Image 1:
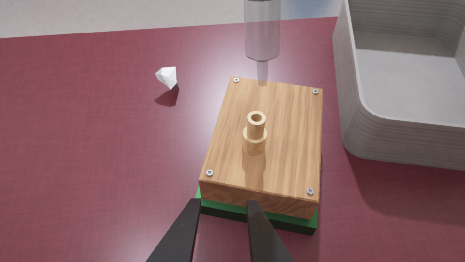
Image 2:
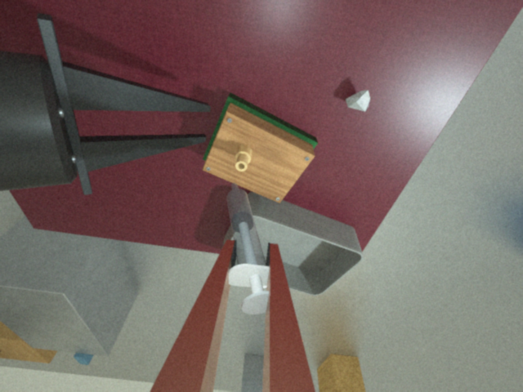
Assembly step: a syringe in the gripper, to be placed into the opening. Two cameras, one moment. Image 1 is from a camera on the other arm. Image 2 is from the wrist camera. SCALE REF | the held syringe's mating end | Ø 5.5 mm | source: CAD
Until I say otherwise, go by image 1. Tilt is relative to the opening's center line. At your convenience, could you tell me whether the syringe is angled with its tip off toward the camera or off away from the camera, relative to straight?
Toward
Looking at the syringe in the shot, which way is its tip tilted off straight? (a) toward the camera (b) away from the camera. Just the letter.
a
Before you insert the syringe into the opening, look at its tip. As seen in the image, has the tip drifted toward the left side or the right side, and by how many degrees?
The right side, 6 degrees
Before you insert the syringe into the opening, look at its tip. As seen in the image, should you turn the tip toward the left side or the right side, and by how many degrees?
The left side, 6 degrees
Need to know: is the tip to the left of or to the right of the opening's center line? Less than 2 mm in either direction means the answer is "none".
none
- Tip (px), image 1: (262, 84)
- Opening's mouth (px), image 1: (256, 117)
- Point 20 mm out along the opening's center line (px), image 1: (259, 91)
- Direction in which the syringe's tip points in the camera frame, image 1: [0.07, 0.80, 0.59]
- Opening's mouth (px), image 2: (241, 166)
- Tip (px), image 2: (234, 184)
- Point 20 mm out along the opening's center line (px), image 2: (238, 179)
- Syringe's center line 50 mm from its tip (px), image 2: (244, 230)
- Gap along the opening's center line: 26.9 mm
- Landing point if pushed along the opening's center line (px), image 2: (238, 166)
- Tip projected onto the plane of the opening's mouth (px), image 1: (258, 120)
